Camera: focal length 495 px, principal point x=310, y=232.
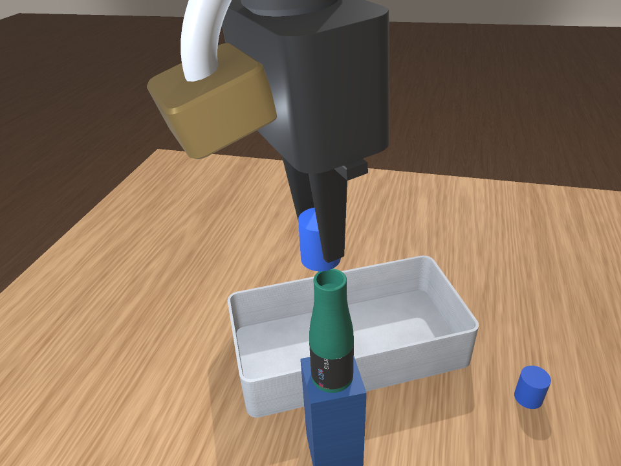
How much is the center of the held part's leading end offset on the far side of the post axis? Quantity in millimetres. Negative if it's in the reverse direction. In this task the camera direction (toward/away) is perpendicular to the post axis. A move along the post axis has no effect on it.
+8.5

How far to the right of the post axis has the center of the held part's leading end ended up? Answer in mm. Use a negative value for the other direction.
-5.0

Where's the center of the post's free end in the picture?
x=330, y=278

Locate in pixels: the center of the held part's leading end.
x=320, y=258

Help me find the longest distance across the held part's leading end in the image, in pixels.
40 px

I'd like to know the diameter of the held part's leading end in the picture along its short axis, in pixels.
25 px

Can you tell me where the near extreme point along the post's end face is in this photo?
x=330, y=290

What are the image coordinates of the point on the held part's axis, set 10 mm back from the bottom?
x=320, y=244

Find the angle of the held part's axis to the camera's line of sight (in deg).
50°

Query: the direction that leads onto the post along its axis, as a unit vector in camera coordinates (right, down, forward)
[0.04, 0.80, 0.59]

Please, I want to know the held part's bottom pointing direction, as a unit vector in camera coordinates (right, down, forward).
[0.04, 0.80, 0.59]

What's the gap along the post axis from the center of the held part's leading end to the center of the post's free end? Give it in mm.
8.1 mm

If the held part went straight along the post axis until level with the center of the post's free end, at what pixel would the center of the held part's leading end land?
x=321, y=269
